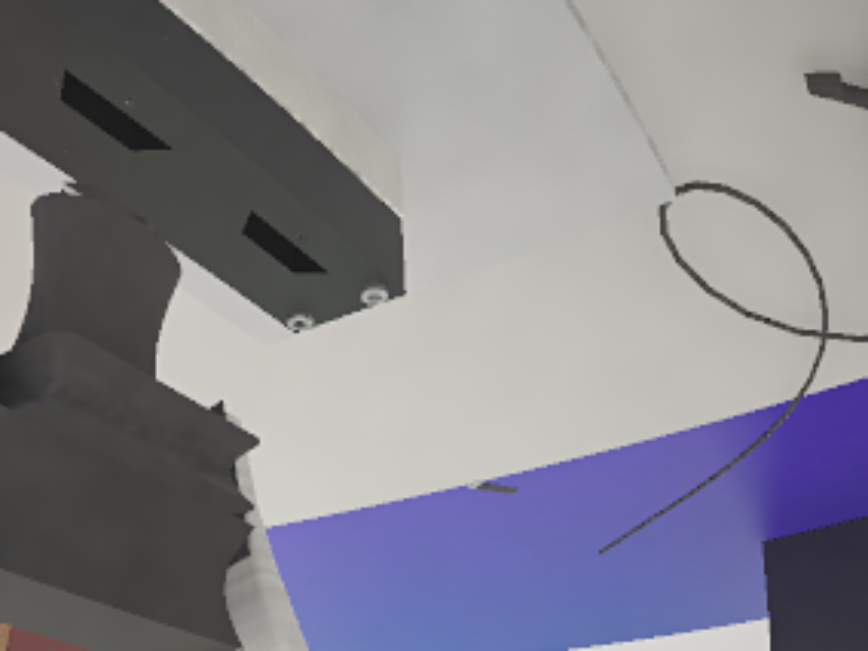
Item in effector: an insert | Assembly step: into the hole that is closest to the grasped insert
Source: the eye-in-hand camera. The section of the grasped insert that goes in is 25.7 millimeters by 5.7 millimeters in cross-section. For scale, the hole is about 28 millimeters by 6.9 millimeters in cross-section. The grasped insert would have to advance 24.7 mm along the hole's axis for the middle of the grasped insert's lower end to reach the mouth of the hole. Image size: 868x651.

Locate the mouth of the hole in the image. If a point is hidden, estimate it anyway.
(108, 118)

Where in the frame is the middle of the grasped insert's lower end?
(114, 204)

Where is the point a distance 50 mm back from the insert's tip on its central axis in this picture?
(68, 485)

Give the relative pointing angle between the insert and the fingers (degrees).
17°

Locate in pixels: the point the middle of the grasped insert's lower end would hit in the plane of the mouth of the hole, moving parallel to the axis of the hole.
(131, 101)

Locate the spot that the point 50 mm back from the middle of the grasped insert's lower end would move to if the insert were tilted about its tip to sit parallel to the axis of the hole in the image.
(68, 485)

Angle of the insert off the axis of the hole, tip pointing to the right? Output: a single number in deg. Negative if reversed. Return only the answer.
0

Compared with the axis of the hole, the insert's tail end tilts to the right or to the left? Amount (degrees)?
0°

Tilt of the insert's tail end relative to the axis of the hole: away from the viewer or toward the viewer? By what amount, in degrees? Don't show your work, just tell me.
0°

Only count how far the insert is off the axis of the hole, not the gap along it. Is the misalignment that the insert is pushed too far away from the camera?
No

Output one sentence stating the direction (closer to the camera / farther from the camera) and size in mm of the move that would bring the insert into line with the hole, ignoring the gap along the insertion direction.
Move it 6 mm farther from the camera.

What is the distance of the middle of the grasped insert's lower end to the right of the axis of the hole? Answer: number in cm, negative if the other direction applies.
+0.4

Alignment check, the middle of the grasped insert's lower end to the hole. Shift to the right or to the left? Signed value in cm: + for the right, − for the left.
-0.4
